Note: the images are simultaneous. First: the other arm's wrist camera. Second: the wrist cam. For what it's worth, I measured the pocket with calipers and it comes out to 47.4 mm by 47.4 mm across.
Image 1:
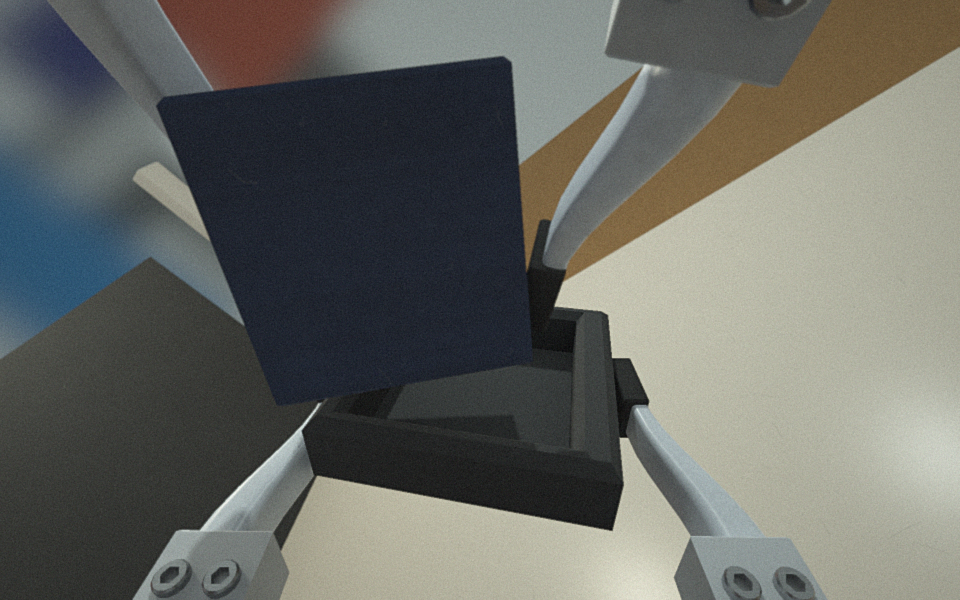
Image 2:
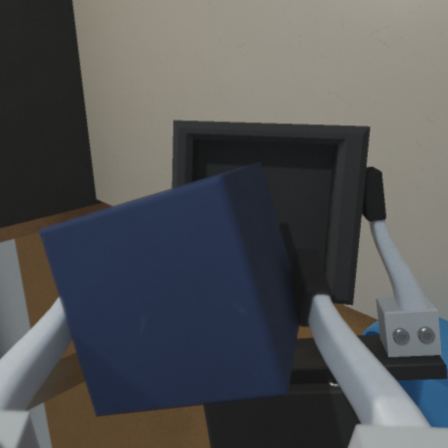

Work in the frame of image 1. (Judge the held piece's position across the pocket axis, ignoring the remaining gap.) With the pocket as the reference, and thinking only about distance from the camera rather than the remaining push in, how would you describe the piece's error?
Closer to the camera than the target
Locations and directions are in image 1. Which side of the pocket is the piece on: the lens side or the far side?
the lens side
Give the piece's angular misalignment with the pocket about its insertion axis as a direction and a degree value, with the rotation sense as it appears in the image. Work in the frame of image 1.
anticlockwise 20 deg
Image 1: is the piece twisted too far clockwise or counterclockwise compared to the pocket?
counterclockwise
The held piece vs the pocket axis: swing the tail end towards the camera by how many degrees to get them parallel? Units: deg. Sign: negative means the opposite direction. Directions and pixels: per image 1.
4
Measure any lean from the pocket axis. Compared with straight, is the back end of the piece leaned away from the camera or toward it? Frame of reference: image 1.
Away from the camera
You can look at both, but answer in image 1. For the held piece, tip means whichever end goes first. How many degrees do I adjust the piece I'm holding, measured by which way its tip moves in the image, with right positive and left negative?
-6°
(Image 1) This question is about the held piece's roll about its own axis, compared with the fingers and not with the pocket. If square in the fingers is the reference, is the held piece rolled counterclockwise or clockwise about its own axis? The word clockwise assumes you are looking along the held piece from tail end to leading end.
counterclockwise
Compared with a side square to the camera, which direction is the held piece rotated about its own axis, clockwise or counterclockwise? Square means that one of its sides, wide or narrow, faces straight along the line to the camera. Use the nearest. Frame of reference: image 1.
clockwise
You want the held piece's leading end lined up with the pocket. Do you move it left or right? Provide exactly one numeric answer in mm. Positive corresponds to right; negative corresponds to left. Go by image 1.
15.6
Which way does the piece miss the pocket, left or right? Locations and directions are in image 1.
left
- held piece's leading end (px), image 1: [409, 326]
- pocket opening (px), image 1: [478, 353]
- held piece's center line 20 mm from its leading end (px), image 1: [391, 239]
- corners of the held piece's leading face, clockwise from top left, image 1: [328, 300], [489, 274], [527, 363], [285, 405]
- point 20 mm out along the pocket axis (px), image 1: [478, 281]
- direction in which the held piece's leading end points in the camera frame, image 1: [0.11, 0.89, 0.44]
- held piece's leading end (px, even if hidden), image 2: [213, 249]
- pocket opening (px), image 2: [259, 213]
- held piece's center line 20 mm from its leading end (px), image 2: [193, 268]
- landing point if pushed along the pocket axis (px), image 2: [218, 239]
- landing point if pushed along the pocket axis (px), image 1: [414, 371]
